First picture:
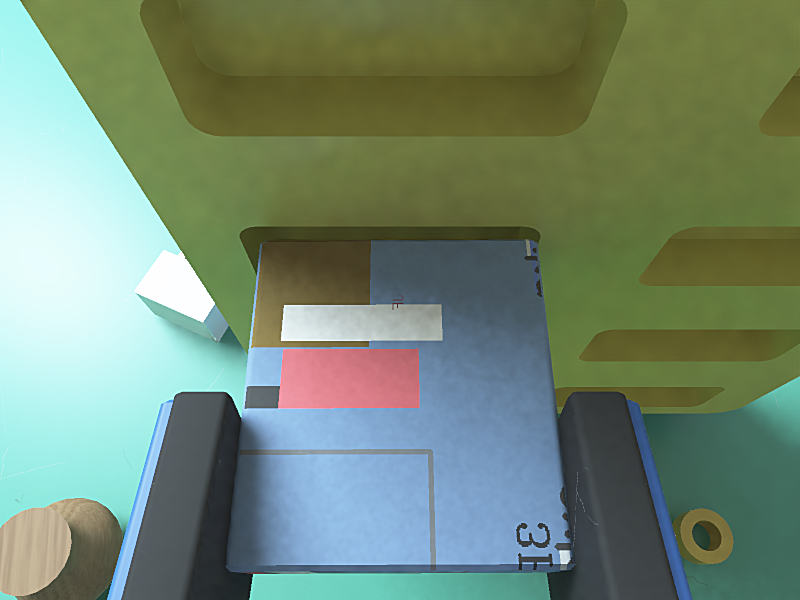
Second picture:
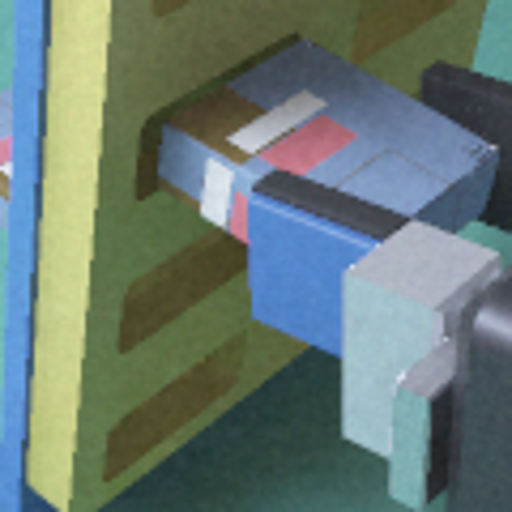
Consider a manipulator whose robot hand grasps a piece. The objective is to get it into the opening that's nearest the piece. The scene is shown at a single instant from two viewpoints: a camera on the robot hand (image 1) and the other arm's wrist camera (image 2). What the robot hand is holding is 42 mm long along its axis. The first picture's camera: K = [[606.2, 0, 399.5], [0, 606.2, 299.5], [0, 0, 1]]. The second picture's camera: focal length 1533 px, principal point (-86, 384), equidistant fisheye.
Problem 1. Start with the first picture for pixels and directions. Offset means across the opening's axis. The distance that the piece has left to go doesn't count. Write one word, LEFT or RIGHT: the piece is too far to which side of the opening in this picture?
RIGHT

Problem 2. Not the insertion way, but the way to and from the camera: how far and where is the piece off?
1.2 mm too close to the camera

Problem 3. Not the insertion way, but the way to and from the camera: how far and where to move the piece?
1.2 mm farther from the camera
